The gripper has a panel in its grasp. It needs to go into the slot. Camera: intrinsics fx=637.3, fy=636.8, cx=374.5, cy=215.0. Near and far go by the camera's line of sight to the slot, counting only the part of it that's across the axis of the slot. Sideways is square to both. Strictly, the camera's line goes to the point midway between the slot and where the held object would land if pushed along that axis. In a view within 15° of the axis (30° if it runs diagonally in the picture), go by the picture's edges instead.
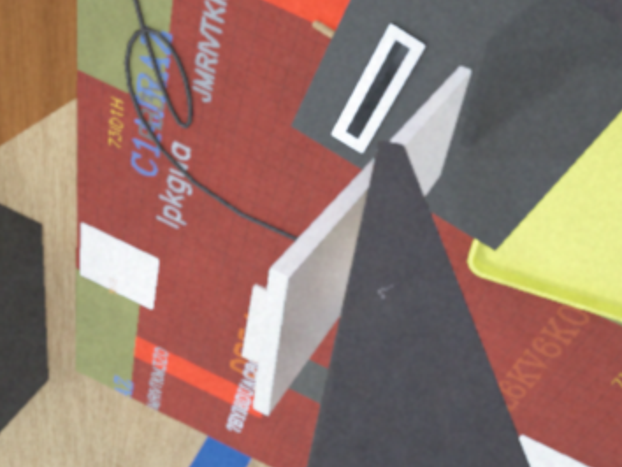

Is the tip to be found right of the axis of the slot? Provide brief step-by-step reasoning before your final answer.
Tip at (449, 123), slot at (375, 93)
Gap along the axis ≈ 6.3 mm
Pushed straight in, it lands at (454, 112)
Its miss has a component of 78.2 px right
Scale that way ≈ 3.77 px/mm
Offset = 78.2 / 3.77 = 20.7 mm
So: Yes

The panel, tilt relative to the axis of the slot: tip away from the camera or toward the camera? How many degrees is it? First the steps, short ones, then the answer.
If it were straight, the panel would be seen about 29° from end-on
It's seen about 29° from end-on
Its rear end leans 29 - 29 = 0°
So: 0°

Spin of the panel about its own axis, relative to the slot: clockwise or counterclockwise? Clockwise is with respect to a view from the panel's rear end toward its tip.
Counterclockwise
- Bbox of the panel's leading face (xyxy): [430, 66, 471, 174]
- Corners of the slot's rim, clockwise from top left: (395, 38), (410, 48), (358, 141), (344, 132)
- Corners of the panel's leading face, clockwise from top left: (460, 66), (471, 69), (440, 174), (430, 171)
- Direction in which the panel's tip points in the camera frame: [0.40, -0.49, 0.78]
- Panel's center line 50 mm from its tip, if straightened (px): (394, 239)
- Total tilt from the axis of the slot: 7°
